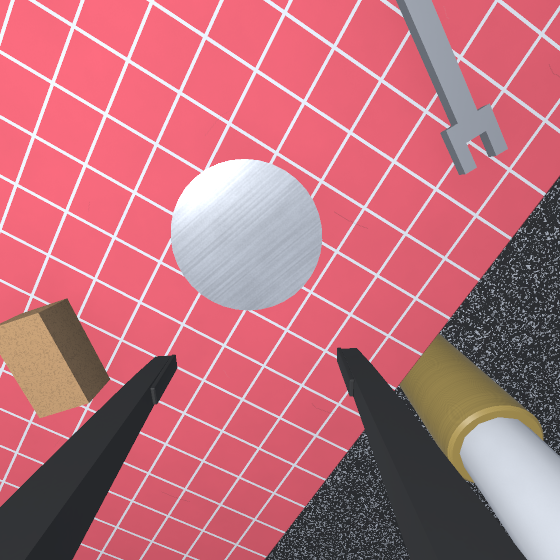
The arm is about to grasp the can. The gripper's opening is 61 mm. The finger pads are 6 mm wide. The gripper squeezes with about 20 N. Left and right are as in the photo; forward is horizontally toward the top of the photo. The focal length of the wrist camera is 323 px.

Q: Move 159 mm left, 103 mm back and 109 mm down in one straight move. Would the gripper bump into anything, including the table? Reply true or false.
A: false

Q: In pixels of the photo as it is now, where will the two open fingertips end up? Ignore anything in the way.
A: [26, 410] and [103, 407]

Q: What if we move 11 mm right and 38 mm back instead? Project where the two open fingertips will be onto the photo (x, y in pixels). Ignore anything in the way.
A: [210, 443] and [358, 437]

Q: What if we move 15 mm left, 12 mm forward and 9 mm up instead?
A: [123, 343] and [300, 336]

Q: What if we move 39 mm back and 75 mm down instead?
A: [217, 357] and [312, 353]

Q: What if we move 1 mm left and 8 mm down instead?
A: [180, 350] and [330, 344]

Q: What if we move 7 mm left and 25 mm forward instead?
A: [150, 298] and [319, 291]

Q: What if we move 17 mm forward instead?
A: [173, 319] and [339, 312]
